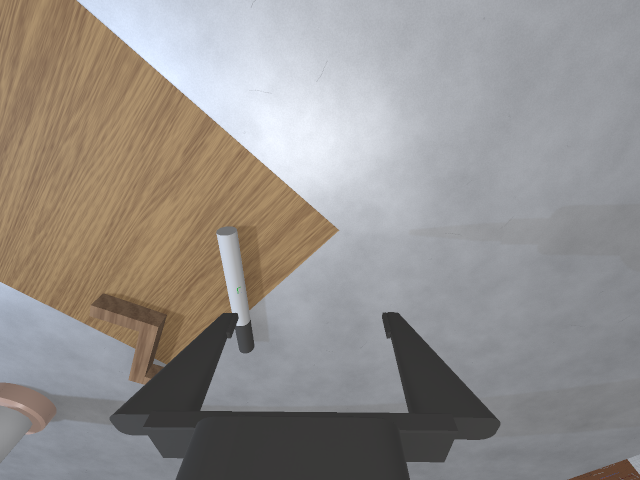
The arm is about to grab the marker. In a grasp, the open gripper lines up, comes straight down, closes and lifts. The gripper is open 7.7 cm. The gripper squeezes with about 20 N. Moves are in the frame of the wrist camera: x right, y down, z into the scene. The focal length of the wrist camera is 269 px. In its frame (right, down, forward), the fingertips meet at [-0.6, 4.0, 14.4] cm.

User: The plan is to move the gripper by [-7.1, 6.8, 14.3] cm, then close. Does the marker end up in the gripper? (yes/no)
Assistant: yes
